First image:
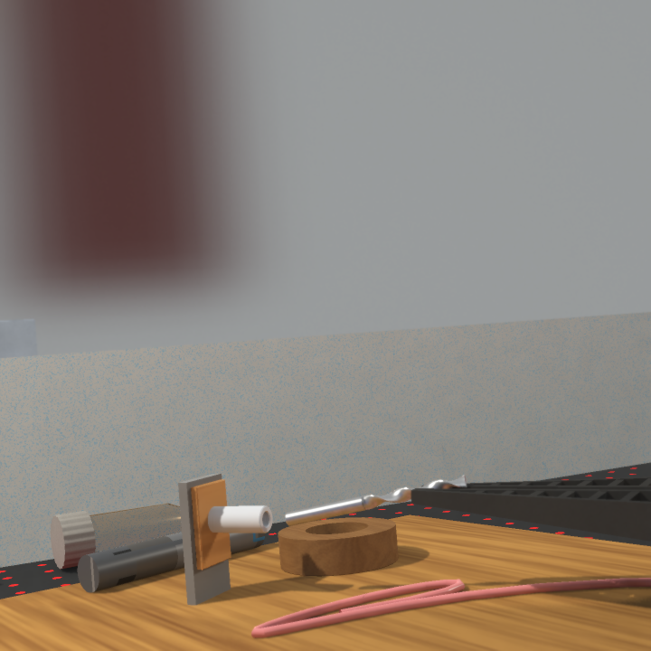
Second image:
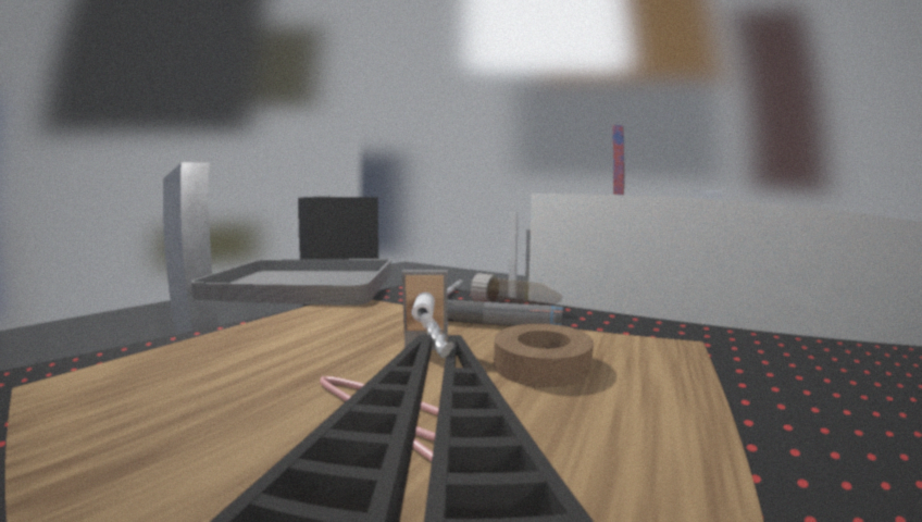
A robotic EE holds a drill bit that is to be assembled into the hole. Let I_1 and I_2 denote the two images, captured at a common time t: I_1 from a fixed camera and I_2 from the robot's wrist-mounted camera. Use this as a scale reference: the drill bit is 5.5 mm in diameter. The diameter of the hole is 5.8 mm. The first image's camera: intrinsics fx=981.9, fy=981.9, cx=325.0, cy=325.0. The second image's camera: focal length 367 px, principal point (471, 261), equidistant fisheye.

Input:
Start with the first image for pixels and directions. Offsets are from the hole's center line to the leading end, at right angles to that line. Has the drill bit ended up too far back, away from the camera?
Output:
Yes
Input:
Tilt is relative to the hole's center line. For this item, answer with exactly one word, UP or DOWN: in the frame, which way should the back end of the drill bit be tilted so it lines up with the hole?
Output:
DOWN
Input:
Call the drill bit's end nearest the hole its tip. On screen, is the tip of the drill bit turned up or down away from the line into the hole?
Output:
down
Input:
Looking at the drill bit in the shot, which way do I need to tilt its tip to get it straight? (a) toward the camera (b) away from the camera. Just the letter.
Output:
b
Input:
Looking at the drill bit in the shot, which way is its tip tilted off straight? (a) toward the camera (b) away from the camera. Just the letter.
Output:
a
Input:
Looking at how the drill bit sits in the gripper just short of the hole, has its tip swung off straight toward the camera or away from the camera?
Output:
Its tip has swung 7° toward the camera.
